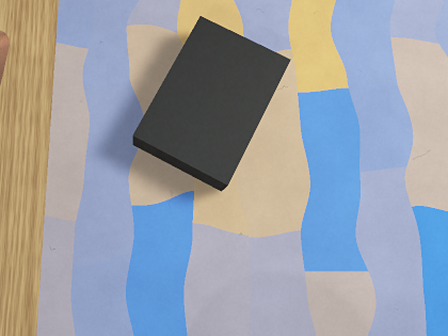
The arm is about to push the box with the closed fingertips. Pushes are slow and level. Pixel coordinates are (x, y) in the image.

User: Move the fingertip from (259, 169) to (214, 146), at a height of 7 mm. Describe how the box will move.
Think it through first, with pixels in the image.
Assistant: In the image, it goes mostly left.
The center of mass is at (210, 102).
The push's line passes below the center of mass.
Pushing left, below the center of mass, turns it clockwise.
Answer: It slides, and turns clockwise by about 20° (seen from above).
